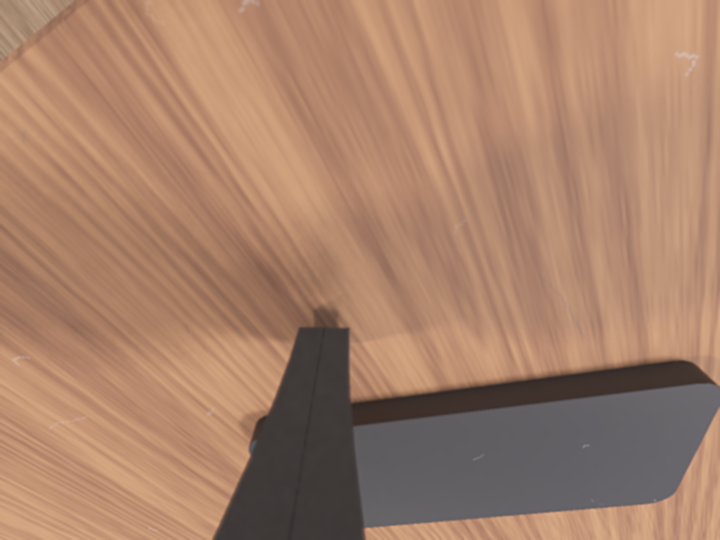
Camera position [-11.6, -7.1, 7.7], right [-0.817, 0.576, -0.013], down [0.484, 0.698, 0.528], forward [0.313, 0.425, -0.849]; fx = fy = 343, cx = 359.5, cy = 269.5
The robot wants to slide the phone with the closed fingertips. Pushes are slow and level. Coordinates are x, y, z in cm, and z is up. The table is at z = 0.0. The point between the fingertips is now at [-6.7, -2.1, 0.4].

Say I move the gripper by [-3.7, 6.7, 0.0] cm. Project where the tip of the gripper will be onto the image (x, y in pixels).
[537, 416]

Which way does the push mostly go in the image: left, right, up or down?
right

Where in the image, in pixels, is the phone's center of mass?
[467, 461]

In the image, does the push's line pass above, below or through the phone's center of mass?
Above it

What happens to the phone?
It slides, and turns clockwise by about 15° (seen from above).

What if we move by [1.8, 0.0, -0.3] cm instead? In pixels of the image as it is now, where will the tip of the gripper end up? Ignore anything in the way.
[282, 357]

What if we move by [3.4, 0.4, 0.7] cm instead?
[243, 412]
